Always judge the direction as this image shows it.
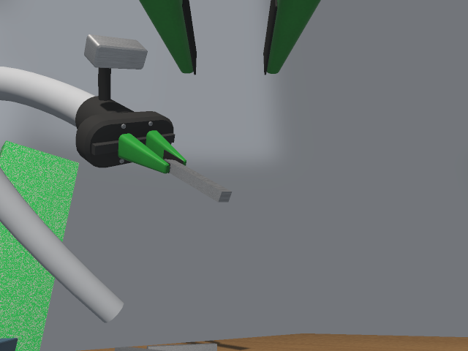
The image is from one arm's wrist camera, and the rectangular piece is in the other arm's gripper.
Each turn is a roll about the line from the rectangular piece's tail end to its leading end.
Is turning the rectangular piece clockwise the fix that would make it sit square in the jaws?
No
